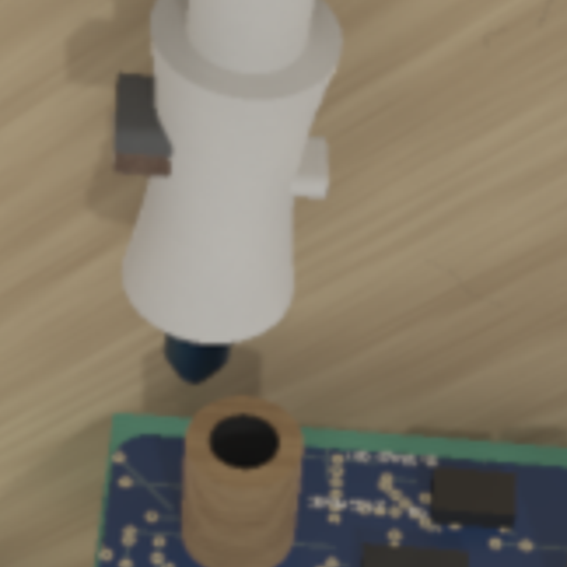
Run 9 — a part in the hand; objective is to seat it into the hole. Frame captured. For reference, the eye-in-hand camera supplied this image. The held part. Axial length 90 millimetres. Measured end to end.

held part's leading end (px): (193, 371)
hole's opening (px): (244, 441)
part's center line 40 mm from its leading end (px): (245, 37)
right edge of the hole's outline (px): (280, 443)
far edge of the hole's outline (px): (245, 413)
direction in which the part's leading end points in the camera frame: [-0.13, 0.61, 0.78]
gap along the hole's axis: 6 mm
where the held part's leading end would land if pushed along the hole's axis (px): (191, 416)

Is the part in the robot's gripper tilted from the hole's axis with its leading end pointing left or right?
left

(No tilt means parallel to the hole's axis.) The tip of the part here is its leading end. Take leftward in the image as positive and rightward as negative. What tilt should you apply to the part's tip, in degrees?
-4°

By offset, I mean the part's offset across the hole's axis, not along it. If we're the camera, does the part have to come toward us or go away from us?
toward us

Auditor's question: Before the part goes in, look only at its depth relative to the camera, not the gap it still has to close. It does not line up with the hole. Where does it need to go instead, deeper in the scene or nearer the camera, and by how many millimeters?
Nearer the camera, 3 mm

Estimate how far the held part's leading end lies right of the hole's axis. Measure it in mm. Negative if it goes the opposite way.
-5

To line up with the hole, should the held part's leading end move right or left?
right
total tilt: 4°
